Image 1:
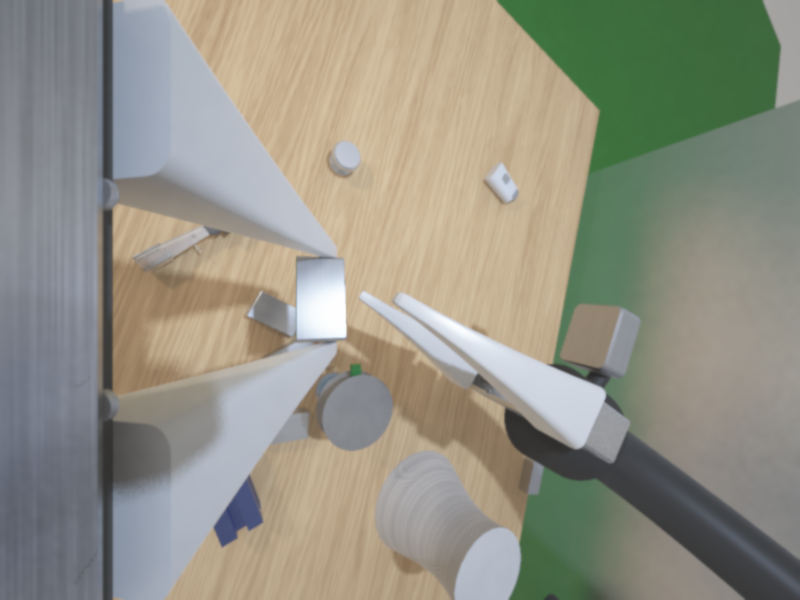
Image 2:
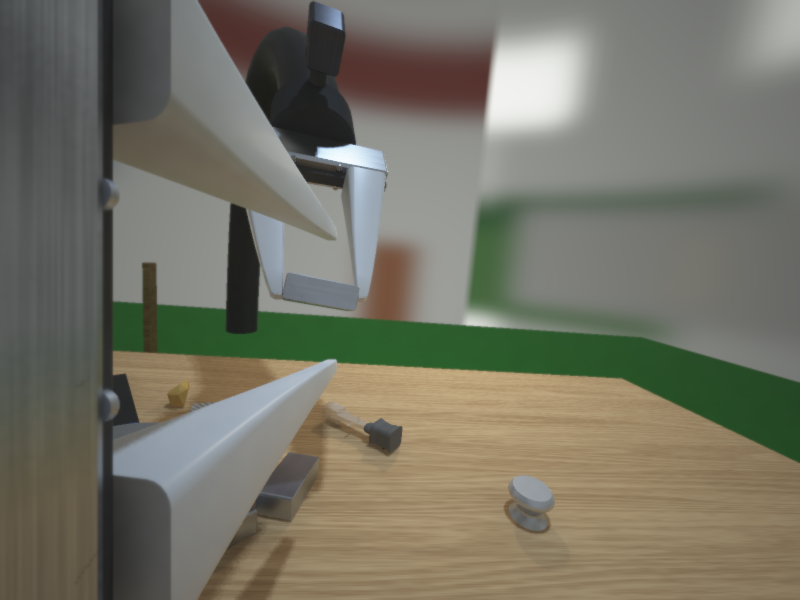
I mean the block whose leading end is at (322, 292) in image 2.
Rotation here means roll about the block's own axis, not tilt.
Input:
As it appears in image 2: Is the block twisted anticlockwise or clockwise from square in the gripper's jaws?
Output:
Clockwise
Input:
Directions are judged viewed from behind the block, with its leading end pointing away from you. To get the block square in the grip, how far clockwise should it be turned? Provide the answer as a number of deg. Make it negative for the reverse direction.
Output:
+8
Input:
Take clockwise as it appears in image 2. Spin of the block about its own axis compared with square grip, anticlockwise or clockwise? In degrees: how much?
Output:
Clockwise, 8°
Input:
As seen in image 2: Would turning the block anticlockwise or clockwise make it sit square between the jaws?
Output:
Anticlockwise
